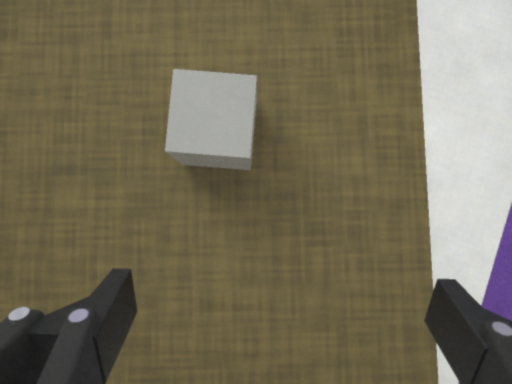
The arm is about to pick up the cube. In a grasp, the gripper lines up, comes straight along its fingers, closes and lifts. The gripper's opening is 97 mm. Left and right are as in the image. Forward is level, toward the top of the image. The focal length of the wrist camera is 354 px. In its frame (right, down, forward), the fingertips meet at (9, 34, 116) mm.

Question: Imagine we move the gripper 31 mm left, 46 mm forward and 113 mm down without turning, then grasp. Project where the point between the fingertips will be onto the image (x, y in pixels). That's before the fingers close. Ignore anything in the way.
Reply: (220, 187)

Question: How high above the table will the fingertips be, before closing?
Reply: 13 mm

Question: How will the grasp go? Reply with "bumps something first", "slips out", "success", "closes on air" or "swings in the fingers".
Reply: closes on air

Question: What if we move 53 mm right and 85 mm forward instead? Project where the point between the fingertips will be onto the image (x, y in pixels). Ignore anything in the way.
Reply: (434, 47)

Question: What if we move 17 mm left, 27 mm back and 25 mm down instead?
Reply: (235, 353)

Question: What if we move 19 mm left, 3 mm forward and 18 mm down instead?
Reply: (229, 278)

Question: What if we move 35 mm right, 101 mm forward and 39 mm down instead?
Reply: (349, 55)

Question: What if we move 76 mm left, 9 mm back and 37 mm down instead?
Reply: (98, 300)

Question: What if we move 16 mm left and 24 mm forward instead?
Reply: (233, 223)

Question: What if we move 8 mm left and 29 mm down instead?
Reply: (258, 281)

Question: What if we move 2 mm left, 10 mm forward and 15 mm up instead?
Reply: (278, 270)
